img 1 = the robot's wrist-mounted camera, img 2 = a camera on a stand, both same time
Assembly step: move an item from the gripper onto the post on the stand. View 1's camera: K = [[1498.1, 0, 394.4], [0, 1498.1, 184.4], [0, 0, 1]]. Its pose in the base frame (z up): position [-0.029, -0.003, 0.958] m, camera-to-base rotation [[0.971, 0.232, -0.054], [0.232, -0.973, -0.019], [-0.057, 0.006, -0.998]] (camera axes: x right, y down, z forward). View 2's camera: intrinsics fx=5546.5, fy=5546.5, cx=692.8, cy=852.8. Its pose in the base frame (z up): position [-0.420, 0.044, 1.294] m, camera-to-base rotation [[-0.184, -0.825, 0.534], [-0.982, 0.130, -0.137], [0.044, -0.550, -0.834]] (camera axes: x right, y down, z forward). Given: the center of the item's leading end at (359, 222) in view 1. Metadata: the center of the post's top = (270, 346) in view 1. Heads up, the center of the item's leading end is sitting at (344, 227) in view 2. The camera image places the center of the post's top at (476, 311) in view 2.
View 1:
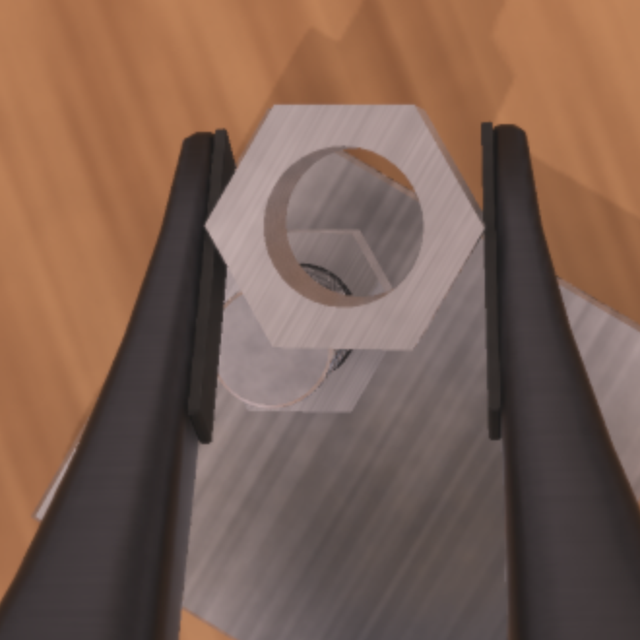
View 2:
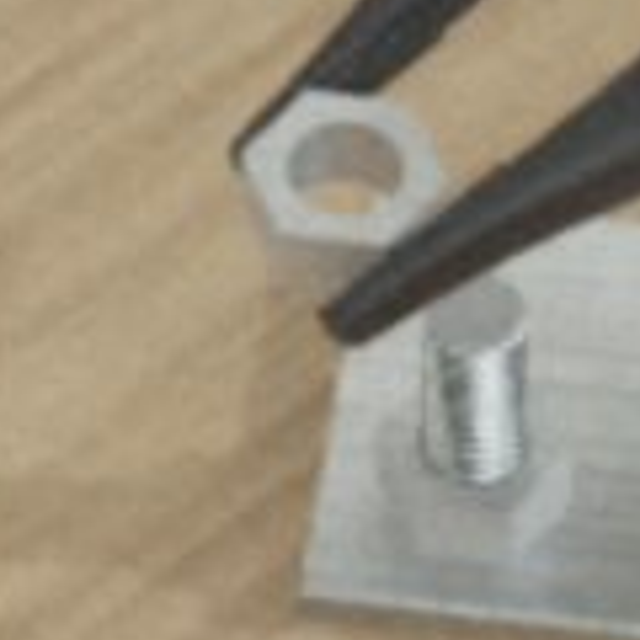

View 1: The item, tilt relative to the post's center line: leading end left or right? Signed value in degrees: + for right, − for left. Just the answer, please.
3
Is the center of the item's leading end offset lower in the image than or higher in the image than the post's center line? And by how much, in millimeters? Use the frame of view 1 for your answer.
11.8 mm higher
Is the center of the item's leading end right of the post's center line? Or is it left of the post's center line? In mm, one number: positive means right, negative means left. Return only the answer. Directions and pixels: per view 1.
9.0
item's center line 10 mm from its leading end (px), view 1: (343, 226)
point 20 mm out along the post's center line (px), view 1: (234, 375)
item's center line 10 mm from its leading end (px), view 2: (345, 169)
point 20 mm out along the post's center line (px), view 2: (478, 192)
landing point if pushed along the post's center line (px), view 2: (345, 283)
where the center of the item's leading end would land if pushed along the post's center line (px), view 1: (367, 219)
